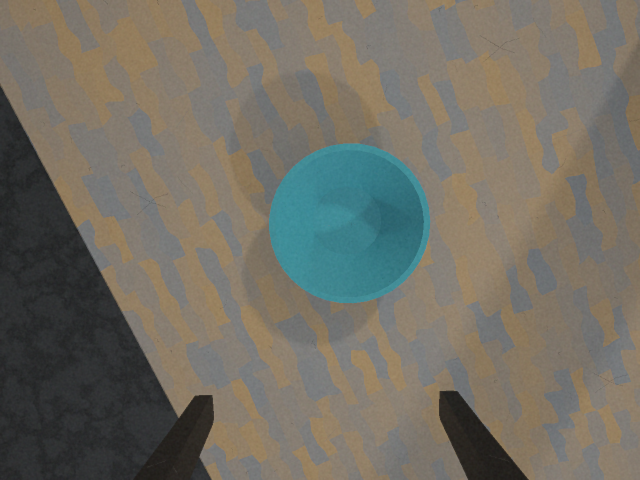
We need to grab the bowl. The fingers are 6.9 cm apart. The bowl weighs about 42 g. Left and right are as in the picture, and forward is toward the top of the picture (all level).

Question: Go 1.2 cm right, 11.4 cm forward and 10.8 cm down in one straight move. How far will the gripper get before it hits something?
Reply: All the way
